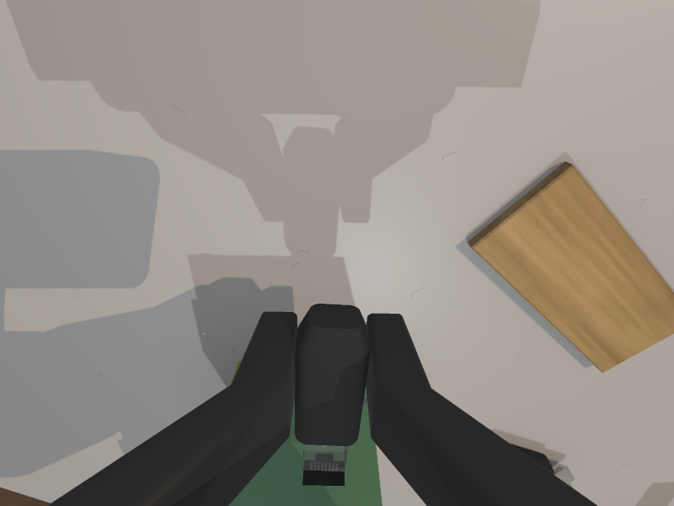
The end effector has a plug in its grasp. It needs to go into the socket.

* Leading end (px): (324, 459)
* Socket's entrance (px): (323, 472)
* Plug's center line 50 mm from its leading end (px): (334, 318)
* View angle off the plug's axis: 32.3 degrees
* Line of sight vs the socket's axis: 28.7 degrees
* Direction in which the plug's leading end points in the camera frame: [-0.06, 0.89, 0.46]
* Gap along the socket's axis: 6 mm
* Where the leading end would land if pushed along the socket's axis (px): (324, 472)
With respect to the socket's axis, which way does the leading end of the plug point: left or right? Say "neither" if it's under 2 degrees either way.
Left
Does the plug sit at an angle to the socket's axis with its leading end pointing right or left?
Left
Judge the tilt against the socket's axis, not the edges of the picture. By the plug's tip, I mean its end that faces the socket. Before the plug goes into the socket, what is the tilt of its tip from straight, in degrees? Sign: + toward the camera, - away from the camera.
+1.9°
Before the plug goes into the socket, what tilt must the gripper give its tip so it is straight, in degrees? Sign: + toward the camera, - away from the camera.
-1.9°
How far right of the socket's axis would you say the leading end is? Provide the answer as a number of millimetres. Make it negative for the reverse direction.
0
